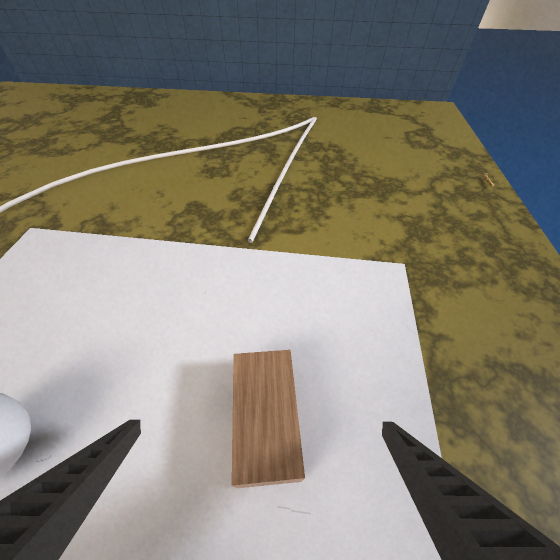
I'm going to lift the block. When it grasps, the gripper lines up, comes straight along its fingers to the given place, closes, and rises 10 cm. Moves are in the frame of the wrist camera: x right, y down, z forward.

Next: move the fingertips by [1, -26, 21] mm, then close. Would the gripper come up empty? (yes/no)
yes

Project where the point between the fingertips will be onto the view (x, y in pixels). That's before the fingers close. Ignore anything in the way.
[265, 354]

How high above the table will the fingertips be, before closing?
34 mm
